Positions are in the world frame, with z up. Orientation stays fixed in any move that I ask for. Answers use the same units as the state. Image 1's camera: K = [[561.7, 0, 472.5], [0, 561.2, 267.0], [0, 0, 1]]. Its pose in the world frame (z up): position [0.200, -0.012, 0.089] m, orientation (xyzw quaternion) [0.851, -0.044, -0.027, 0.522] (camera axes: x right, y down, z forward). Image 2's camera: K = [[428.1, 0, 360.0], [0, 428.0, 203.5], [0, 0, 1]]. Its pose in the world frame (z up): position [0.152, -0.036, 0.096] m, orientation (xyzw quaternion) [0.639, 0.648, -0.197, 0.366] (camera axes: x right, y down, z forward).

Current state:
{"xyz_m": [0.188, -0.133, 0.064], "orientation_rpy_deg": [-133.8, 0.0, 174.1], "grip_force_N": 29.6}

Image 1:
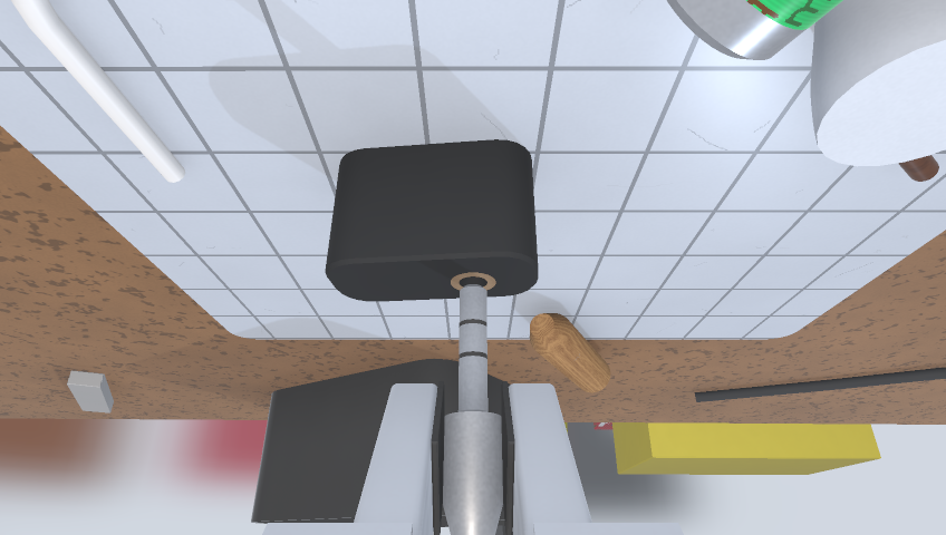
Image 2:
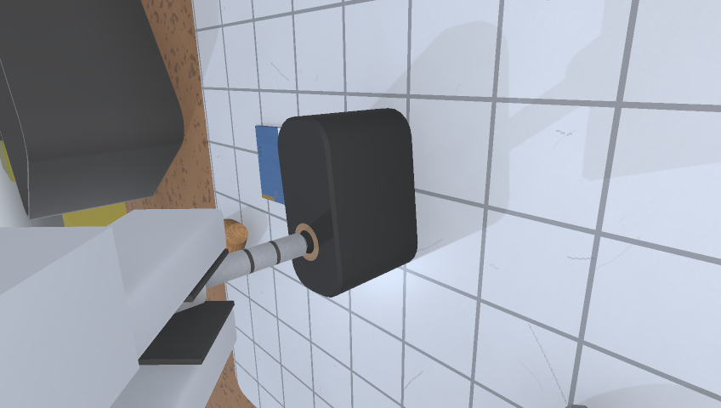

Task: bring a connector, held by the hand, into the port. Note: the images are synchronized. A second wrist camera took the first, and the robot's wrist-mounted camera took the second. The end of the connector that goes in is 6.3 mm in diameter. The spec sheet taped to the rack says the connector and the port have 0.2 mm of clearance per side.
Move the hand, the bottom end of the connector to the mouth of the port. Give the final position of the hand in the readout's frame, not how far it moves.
[0.188, -0.133, 0.063]
